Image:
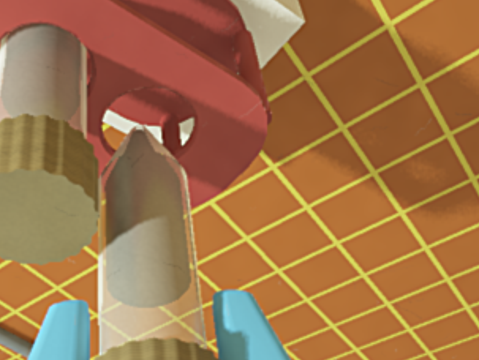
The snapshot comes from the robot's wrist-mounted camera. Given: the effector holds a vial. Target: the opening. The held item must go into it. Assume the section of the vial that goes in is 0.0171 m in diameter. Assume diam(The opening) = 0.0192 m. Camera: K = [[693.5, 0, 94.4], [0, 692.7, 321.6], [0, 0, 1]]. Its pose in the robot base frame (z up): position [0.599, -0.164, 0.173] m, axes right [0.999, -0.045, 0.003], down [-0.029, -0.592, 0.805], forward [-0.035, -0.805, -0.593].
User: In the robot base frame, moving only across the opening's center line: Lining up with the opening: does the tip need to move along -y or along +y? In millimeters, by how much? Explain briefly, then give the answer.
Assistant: Move right ≈ 2.0 mm, along [1.00, 0.07, 0.00]
Move farther from the camera ≈ 0.9 mm, along [0.07, -1.00, 0.00]
y: 2.0 × 0.07 + 0.9 × -1.0 = -0.8 mm
Final answer: -y, 0.8 mm
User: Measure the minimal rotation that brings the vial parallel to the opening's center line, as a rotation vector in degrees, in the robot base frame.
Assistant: [0, 0, 0]
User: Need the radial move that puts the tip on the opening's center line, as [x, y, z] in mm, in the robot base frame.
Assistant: [2.0, -0.8, 0.0]
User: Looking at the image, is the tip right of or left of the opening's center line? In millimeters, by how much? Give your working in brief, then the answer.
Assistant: Tip at (139, 133), opening at (148, 129)
Gap along the axis ≈ 2.2 mm
Pushed straight in, it lands at (138, 126)
Its miss has a component of 9.5 px left
Scale that way ≈ 4.84 px/mm
Offset = 9.5 / 4.84 = 2.0 mm
Final answer: Left, 2.0 mm
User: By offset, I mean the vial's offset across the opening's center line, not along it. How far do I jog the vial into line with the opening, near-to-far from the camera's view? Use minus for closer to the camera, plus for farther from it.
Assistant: +0.9 mm
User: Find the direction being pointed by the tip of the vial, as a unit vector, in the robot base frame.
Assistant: [0.00, 0.00, -1.00]
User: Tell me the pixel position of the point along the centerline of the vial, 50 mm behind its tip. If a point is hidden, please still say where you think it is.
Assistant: (151, 332)
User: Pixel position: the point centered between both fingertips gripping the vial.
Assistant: (150, 306)
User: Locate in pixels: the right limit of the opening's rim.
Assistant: (194, 125)
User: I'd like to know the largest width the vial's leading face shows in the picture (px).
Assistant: 21 px
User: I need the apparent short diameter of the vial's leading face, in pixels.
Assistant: 17 px
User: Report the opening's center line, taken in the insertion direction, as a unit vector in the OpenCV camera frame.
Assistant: [0.00, -0.81, 0.59]
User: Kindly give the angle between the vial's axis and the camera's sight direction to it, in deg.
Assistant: 39°
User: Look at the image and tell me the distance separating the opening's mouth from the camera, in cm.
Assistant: 15.0 cm
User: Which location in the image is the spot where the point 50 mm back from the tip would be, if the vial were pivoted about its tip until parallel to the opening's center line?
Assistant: (151, 332)
